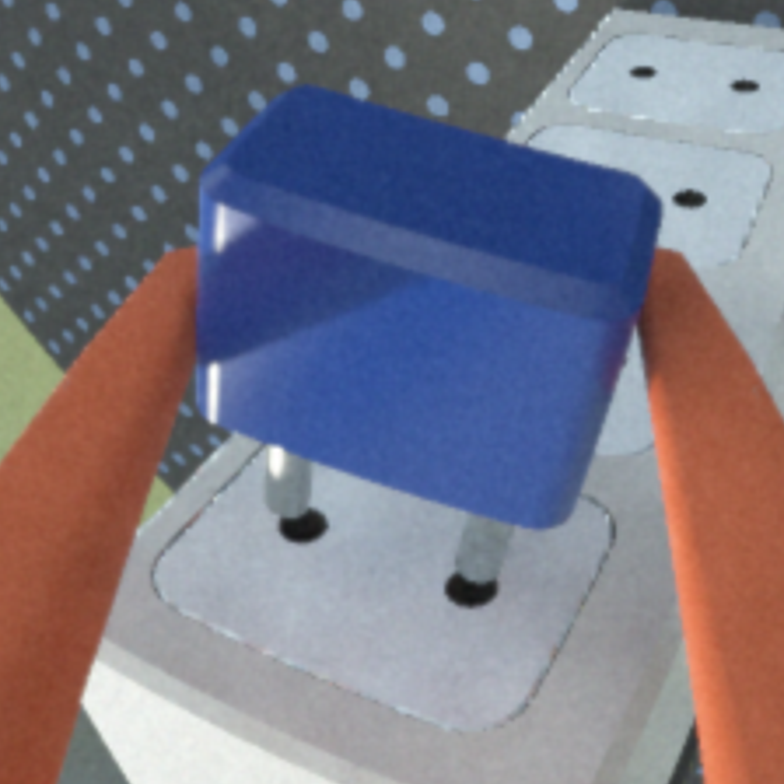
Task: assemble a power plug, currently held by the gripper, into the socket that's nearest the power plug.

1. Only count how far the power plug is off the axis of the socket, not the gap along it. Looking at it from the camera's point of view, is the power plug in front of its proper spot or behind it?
front

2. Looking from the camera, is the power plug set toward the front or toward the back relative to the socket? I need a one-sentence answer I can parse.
It is set toward the front.

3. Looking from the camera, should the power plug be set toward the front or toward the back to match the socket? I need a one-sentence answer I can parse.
It should be set toward the back.

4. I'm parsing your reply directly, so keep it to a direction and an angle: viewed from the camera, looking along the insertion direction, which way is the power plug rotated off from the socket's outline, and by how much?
counterclockwise 10°

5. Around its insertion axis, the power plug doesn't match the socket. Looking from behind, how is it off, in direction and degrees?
Counter-clockwise by 10°

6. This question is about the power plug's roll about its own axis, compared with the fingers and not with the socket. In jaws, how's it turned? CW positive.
+14°

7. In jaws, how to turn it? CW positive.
-14°

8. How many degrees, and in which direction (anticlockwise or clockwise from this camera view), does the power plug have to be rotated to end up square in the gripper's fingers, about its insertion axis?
14°, anticlockwise

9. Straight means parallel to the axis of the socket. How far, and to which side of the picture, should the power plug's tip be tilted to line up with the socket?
10° to the right

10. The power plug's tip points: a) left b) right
a

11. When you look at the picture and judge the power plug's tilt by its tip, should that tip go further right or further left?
The tip should go further right.

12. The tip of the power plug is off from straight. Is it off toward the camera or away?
away

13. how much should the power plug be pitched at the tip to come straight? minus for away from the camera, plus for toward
+4°
